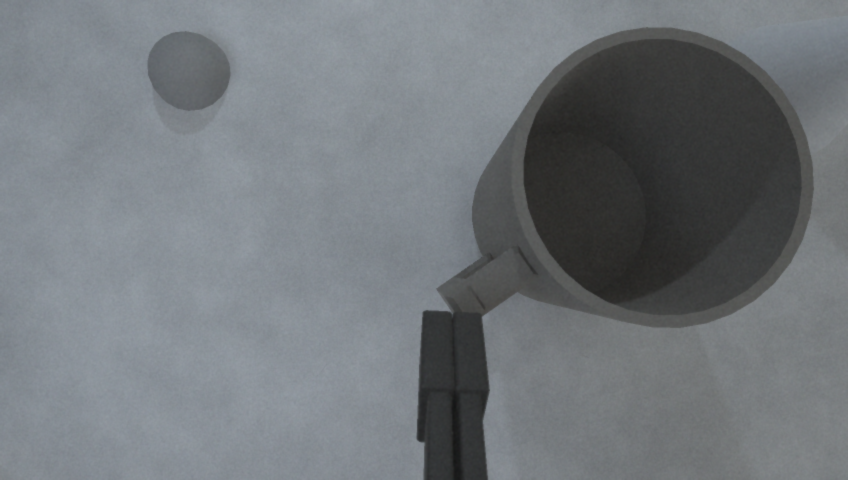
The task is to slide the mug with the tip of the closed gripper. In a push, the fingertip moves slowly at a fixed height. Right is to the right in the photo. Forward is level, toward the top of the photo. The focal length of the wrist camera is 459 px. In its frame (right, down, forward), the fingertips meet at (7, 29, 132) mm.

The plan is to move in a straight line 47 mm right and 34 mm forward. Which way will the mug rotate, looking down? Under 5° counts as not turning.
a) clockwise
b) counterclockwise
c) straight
c
